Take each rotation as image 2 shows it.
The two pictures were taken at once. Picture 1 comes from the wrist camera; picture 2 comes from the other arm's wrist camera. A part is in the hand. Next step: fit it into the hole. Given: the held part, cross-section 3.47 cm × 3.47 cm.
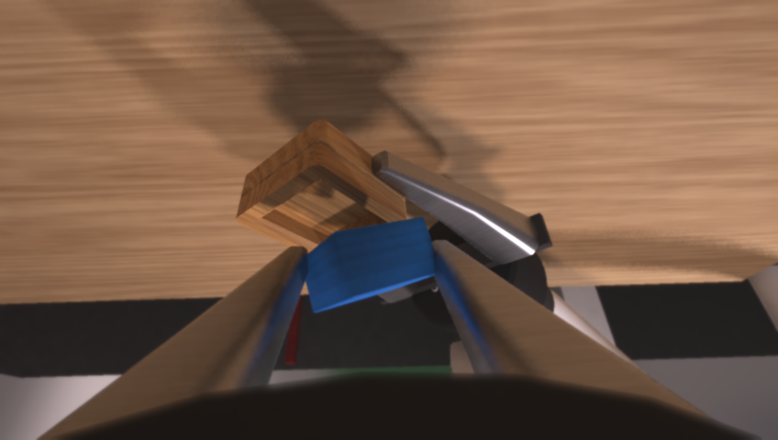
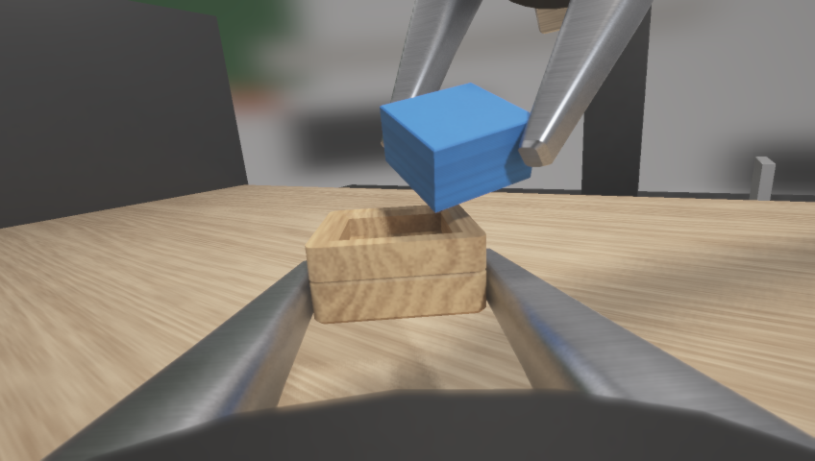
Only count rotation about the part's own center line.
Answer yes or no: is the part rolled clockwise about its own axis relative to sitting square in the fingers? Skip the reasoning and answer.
Yes
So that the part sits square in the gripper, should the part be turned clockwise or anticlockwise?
Anticlockwise
